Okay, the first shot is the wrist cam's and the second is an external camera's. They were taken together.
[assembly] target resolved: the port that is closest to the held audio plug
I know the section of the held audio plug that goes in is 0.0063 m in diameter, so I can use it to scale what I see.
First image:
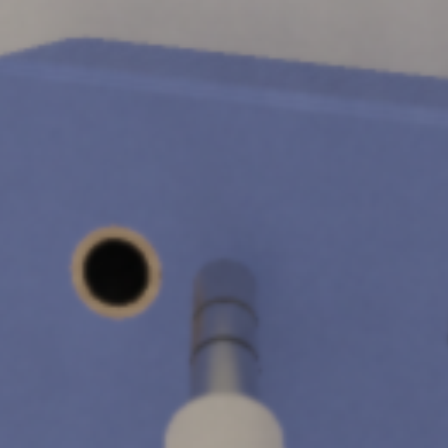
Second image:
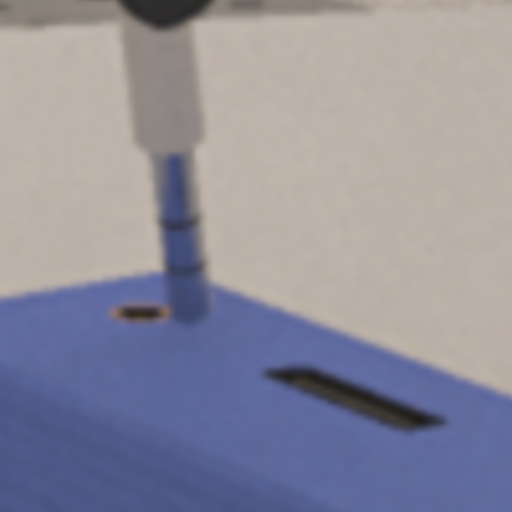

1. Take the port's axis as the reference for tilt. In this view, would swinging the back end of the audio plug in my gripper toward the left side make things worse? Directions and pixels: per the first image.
No
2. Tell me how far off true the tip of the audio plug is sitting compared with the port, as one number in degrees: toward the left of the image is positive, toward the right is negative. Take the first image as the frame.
11.4°
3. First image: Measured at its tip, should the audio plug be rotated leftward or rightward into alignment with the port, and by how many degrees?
Rightward, 11.4°
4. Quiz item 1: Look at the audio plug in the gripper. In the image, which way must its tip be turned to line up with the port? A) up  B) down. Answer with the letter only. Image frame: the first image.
B
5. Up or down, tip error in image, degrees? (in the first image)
Up 15.9°
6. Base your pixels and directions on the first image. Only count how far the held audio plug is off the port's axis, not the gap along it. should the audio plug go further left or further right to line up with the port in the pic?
further left
